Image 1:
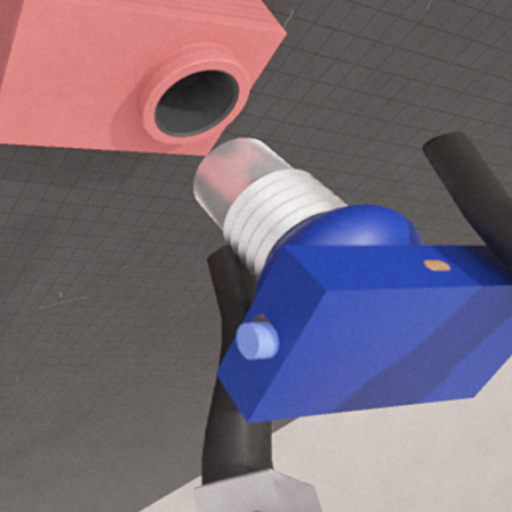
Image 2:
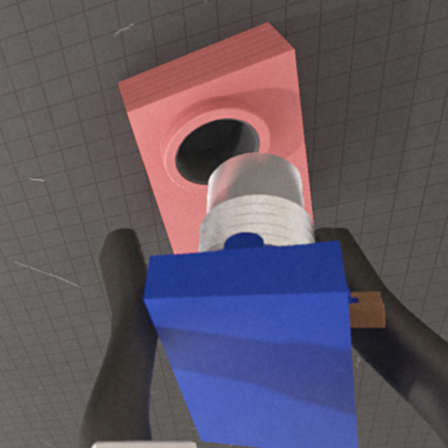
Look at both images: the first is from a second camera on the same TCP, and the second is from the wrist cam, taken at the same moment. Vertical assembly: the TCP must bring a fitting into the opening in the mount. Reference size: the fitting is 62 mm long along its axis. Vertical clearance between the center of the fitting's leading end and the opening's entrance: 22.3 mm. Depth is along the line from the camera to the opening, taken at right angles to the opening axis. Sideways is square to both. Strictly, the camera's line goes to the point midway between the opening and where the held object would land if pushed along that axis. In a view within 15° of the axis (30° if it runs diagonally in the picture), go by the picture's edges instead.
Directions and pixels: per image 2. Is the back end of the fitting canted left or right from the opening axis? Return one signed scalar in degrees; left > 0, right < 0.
15
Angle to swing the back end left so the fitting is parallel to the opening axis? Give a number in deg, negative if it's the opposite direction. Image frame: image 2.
-15
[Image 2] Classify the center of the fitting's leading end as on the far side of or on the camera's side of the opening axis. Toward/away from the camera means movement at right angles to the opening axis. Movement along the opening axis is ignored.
camera's side
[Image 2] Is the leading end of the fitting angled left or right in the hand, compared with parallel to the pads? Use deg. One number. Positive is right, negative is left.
20
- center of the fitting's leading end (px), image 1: [230, 173]
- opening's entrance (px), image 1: [196, 105]
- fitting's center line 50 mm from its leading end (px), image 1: [364, 305]
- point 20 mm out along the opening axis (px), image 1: [223, 156]
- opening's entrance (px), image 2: [216, 153]
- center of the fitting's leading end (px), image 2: [252, 183]
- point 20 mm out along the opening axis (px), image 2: [236, 191]
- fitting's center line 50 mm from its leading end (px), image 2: [256, 333]
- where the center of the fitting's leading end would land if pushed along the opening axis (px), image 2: [228, 140]
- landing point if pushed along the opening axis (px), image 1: [200, 117]
